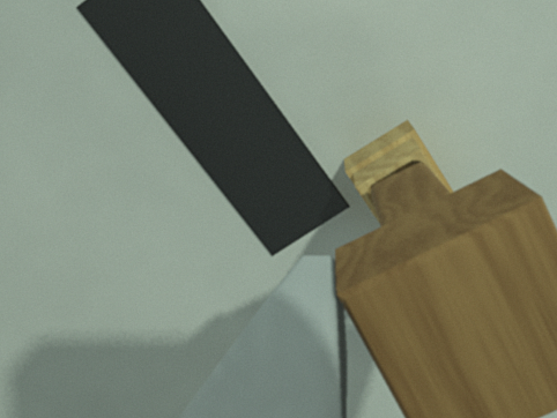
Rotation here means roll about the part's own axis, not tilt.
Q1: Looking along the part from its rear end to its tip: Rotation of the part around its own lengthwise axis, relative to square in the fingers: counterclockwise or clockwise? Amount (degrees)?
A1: counterclockwise, 27°
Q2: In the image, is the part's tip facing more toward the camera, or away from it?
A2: away
